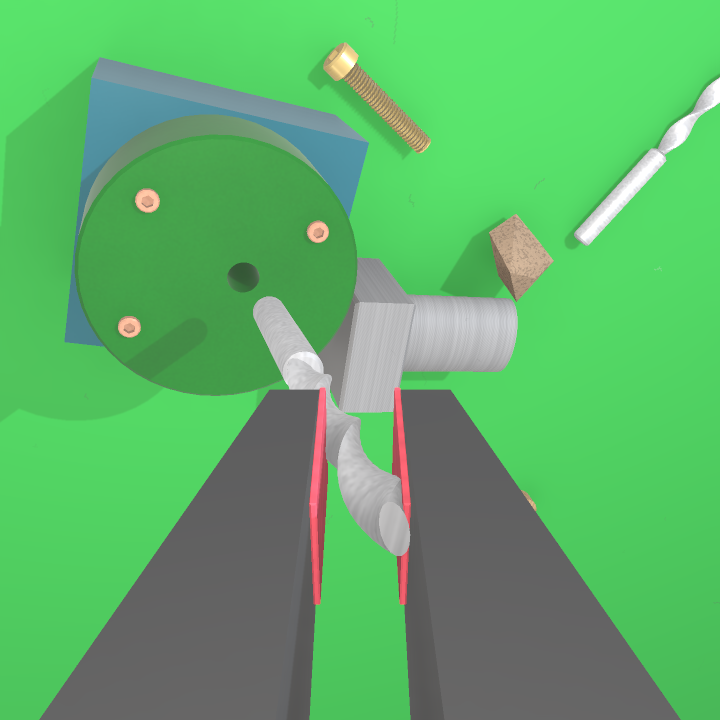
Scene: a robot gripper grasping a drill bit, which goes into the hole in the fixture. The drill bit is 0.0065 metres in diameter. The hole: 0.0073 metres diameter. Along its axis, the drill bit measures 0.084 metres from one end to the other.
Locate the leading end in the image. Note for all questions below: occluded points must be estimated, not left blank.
(268, 311)

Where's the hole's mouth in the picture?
(243, 277)

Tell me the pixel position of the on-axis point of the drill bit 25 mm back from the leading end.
(289, 348)

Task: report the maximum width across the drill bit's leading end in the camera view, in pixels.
26

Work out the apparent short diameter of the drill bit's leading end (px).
24

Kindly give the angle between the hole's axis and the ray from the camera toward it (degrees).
23

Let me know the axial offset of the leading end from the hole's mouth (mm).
20.5

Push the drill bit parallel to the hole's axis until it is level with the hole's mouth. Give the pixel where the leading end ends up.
(255, 273)

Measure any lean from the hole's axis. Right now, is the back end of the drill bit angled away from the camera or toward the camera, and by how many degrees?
Toward the camera, 10 degrees
